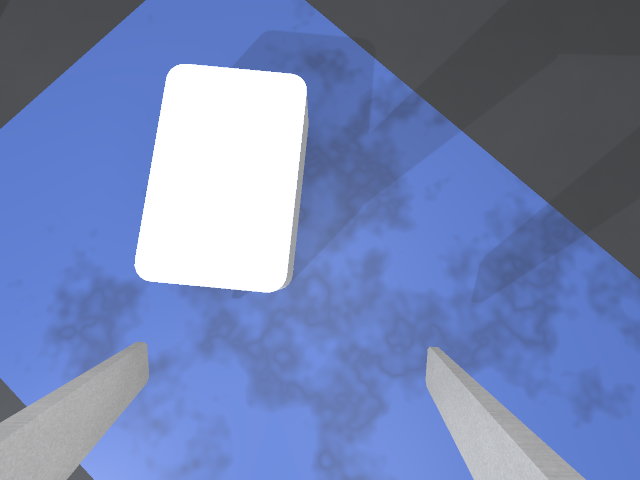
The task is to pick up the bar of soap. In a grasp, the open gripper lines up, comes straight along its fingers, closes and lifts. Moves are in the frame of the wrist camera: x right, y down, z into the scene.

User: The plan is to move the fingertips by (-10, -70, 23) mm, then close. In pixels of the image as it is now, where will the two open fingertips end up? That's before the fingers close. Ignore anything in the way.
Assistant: (156, 179) and (386, 184)

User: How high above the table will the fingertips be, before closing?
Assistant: 9 mm

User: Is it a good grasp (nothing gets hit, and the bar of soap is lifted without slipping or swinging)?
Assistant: Yes

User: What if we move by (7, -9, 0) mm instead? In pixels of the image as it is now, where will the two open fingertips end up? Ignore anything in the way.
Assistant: (167, 335) and (445, 339)

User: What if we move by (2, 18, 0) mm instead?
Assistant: (154, 411) and (432, 415)

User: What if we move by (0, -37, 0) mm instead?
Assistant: (148, 257) and (426, 262)
